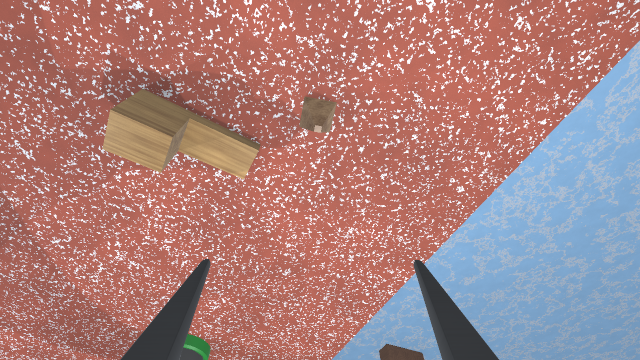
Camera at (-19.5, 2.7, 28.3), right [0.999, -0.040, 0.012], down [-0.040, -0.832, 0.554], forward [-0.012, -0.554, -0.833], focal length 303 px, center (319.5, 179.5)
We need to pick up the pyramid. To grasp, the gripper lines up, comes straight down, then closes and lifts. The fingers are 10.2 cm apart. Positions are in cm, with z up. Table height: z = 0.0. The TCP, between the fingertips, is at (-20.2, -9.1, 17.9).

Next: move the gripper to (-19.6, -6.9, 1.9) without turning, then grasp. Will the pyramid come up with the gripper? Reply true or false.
false

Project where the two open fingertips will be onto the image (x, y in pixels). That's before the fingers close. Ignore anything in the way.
(262, 106) and (375, 107)
